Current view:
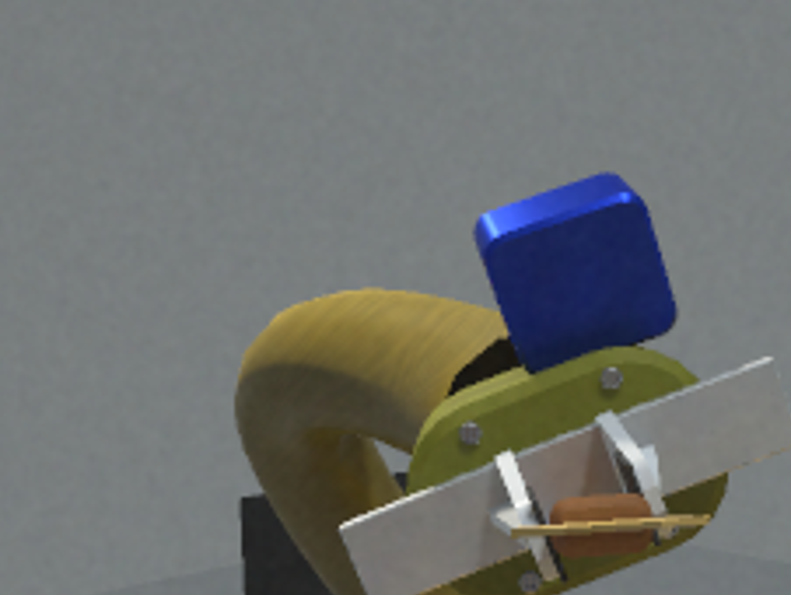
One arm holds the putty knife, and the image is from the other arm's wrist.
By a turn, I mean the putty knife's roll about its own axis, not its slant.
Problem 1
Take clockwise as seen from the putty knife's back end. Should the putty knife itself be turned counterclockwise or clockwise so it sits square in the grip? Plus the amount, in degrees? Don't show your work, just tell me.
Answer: 17.6° clockwise
